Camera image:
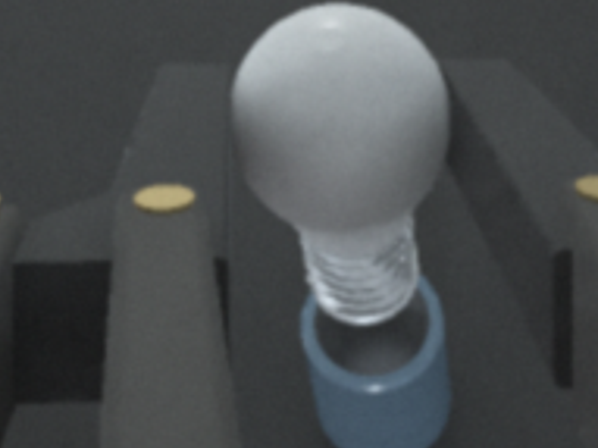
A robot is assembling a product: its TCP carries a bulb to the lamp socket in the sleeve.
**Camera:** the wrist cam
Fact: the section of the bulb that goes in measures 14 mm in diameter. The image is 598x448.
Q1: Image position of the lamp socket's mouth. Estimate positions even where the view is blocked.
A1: (371, 319)
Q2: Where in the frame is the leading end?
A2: (363, 275)
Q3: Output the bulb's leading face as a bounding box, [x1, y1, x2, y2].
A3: [311, 229, 416, 325]
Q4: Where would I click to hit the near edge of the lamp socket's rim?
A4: (380, 375)
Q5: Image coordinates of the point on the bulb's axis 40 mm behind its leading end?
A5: (329, 52)
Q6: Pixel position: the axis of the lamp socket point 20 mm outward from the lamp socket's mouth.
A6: (356, 224)
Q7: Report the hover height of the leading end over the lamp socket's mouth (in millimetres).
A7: 12 mm
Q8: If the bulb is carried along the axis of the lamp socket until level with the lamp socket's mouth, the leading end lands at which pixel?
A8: (371, 329)
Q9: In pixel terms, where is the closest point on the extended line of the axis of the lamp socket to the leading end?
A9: (363, 265)
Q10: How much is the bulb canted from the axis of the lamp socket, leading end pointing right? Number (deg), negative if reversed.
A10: 0
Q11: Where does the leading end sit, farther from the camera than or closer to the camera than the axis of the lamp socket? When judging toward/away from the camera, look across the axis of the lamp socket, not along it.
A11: Closer
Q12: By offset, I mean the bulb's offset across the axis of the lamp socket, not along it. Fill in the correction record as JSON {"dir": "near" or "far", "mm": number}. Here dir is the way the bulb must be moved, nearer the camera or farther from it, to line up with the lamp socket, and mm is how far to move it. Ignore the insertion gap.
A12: {"dir": "far", "mm": 1}
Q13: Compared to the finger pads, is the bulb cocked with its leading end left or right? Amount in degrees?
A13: Right, 8°
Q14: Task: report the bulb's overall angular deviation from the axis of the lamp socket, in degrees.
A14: 0°
